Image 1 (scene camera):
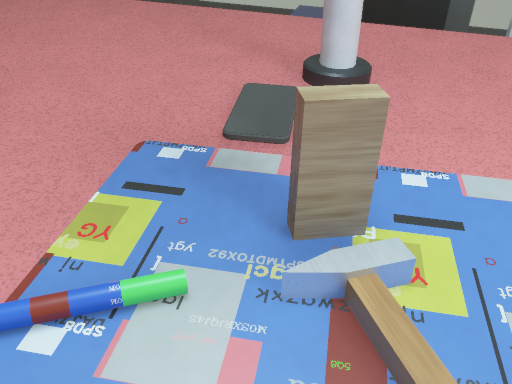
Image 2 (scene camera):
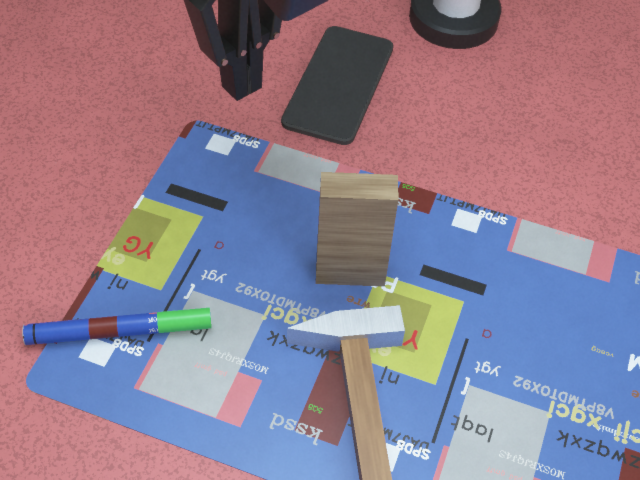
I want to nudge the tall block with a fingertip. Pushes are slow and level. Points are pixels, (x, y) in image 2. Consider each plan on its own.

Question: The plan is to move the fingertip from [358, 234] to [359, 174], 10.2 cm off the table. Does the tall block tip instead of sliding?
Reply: Yes.

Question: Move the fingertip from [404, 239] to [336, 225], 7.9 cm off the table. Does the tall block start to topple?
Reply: Yes.
